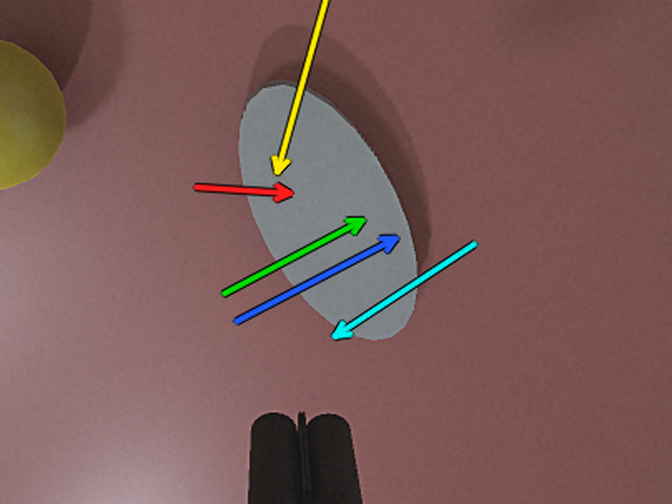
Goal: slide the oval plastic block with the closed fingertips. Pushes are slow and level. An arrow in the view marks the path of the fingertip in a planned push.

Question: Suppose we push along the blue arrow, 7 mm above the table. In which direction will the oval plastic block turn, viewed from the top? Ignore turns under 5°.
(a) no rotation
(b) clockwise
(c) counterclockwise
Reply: c
